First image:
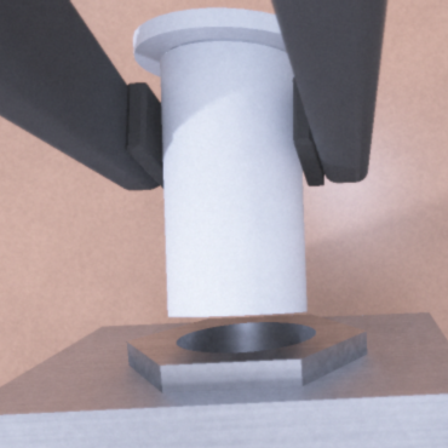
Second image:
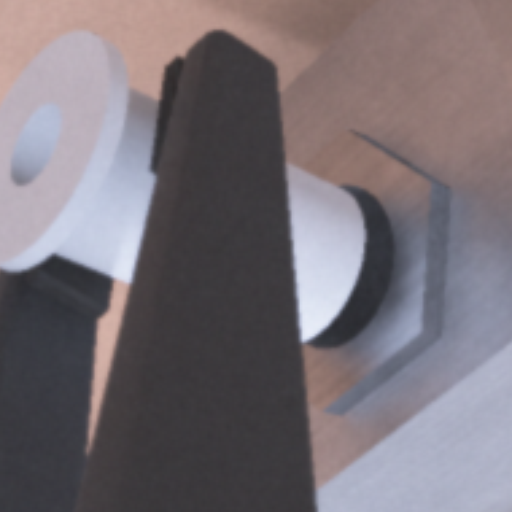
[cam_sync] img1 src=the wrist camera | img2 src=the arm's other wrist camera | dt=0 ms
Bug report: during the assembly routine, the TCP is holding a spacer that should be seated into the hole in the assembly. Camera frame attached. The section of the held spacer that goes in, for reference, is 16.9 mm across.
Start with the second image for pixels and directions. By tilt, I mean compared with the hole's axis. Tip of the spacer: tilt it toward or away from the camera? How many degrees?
Away, 6°

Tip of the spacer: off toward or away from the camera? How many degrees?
Toward, 6°

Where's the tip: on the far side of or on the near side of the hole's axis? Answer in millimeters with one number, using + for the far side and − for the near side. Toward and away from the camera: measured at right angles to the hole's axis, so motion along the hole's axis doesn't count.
0.6

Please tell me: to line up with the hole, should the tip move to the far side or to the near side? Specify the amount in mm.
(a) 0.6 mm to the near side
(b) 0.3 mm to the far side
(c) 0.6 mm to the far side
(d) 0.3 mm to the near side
a

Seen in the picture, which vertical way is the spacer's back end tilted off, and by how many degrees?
Up, 7°

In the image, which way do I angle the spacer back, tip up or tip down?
Tip up

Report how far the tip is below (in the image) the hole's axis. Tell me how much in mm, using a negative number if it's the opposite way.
0.6
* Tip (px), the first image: (239,313)
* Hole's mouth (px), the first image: (247,336)
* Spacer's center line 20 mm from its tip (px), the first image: (233,153)
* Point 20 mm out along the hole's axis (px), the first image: (236,173)
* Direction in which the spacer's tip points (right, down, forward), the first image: [0.03, 1.00, 0.00]
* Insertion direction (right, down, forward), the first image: [0.04, 0.99, 0.16]
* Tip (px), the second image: (308,264)
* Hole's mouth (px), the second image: (333,265)
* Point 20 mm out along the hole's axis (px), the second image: (185,225)
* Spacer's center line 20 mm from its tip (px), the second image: (152,196)
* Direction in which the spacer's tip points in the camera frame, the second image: [0.74, 0.40, 0.54]
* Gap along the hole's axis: 2.9 mm
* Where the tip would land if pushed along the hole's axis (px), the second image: (328,269)
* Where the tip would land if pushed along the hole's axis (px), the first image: (240,336)

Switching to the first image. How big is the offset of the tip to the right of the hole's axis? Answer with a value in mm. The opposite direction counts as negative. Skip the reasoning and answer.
-0.8

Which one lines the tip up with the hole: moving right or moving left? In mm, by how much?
0.8 mm right

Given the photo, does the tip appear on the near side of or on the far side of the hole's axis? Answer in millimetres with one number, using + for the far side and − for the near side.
0.2
